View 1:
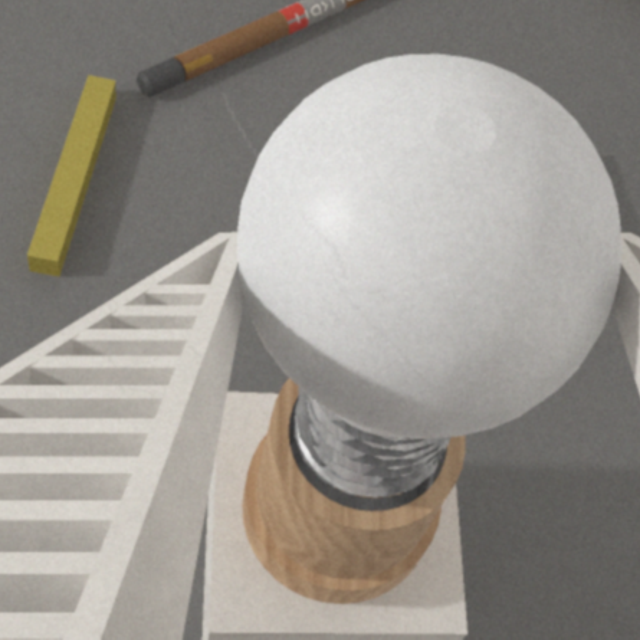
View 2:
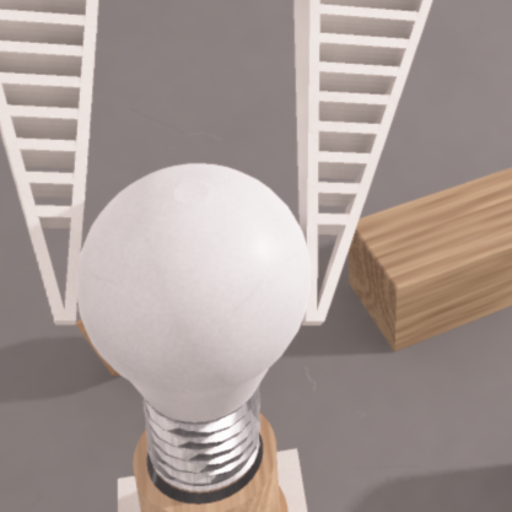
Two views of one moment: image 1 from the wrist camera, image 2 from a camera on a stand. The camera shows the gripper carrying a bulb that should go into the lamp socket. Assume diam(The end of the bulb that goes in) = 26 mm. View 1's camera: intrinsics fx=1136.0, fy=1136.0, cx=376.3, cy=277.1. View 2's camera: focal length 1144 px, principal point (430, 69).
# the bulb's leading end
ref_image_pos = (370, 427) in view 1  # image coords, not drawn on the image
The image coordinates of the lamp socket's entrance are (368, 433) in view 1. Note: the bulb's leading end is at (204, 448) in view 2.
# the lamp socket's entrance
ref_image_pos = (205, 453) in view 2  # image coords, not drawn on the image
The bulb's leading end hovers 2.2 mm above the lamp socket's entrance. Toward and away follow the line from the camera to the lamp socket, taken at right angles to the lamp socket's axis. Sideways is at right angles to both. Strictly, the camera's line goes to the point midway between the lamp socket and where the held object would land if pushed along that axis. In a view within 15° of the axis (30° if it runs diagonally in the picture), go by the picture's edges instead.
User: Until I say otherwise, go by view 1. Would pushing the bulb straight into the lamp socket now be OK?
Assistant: Not yet. Tilt the bulb's upper end 2° right, pivoting on its leading end. Then guide it straight in.
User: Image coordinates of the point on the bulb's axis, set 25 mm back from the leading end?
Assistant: (392, 358)
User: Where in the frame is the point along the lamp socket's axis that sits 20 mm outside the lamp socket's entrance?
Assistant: (390, 381)
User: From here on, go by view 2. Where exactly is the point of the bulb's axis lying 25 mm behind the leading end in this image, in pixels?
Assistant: (201, 376)
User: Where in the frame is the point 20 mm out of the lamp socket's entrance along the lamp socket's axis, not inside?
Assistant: (199, 397)
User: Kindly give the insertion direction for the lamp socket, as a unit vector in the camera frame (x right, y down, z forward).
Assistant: [-0.04, 0.82, 0.57]
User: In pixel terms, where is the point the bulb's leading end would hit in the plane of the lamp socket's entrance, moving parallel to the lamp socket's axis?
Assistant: (205, 453)
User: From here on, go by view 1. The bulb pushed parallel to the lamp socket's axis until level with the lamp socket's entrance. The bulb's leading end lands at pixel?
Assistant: (368, 433)
